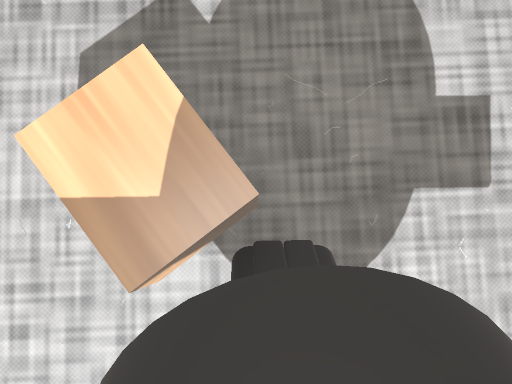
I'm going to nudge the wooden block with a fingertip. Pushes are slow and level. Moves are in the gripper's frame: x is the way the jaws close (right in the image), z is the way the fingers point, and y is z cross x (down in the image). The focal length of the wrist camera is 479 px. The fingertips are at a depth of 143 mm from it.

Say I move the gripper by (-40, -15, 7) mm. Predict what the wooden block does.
It slides, and turns clockwise by about 30° (seen from above).

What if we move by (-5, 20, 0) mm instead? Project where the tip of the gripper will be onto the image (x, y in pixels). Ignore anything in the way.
(267, 319)
